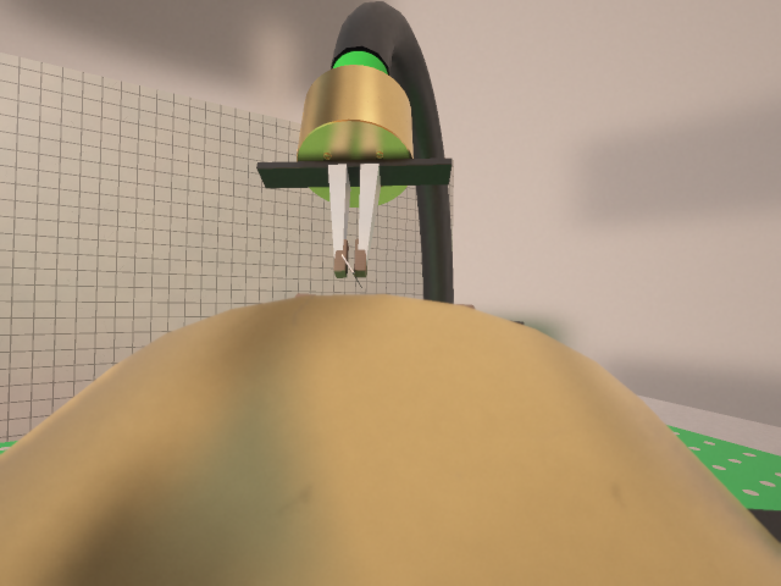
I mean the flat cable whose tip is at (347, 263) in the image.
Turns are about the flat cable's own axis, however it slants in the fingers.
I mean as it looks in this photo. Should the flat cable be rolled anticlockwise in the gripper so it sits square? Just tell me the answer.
no

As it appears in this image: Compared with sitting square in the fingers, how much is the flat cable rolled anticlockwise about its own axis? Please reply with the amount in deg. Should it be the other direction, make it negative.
32

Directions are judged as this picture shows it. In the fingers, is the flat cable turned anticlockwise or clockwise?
anticlockwise

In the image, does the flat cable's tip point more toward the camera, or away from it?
toward
